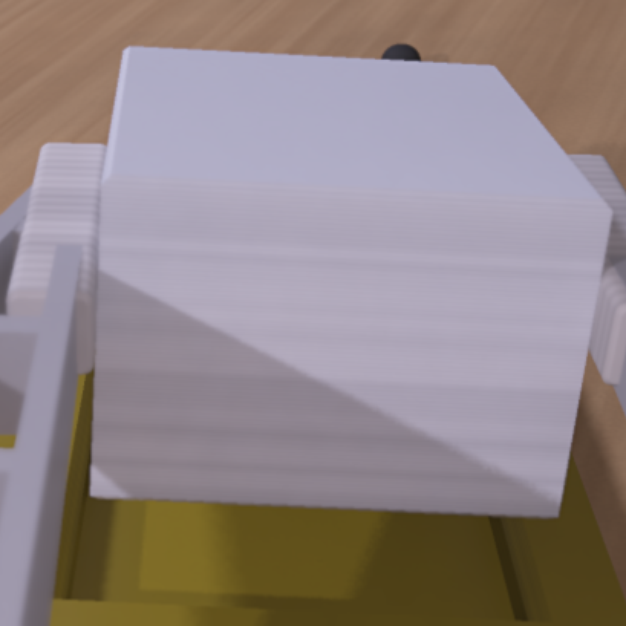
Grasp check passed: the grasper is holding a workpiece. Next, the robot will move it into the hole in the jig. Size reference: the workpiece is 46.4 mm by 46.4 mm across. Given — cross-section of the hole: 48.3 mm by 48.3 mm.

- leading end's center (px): x=304, y=394
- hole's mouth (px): x=289, y=451
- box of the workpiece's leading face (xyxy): [98, 300, 546, 518]
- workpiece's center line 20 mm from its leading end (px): x=319, y=235
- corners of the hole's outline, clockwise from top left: x=106, y=333, x=459, y=348, x=531, y=608, x=65, y=586
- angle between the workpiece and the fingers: 97°
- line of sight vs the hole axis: 52°
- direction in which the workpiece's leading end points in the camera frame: [-0.06, 0.94, 0.34]
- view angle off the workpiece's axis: 61°
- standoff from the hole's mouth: 10 mm
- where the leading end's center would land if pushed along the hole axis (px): x=298, y=462
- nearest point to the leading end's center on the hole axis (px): x=294, y=384
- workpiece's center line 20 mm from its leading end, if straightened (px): x=316, y=243
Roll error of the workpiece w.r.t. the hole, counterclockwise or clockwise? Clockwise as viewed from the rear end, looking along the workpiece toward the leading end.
counterclockwise
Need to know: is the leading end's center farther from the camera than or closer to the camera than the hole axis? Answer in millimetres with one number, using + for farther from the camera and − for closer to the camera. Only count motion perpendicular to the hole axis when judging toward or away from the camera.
-2
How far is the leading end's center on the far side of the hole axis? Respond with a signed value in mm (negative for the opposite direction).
-2
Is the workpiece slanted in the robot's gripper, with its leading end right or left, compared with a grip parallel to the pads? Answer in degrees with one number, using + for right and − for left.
-2
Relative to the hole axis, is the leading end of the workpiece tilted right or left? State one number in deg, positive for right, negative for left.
-1
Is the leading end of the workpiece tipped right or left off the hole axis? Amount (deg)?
1° left
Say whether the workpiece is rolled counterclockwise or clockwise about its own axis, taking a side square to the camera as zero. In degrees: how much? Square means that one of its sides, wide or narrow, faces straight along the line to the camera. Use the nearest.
8° counterclockwise
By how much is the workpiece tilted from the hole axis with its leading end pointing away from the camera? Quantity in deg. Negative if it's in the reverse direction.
-6
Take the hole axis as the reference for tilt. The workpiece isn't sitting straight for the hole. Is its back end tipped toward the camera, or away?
Away
